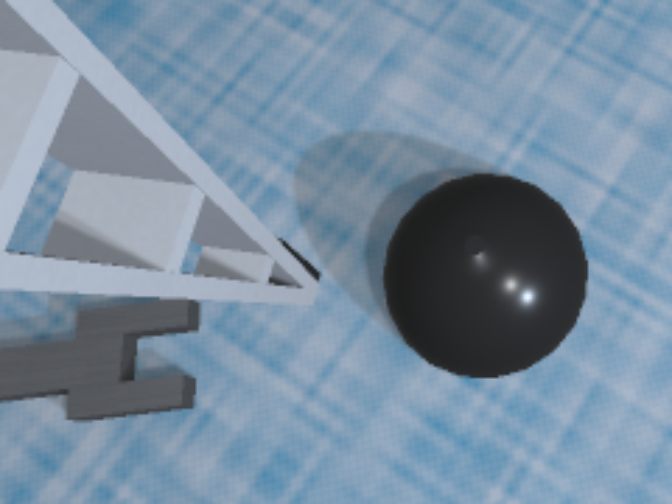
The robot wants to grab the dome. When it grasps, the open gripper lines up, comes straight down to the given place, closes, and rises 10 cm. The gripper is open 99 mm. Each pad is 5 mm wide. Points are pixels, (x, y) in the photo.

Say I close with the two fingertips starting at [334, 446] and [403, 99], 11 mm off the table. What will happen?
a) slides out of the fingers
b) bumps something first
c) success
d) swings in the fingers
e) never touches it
e
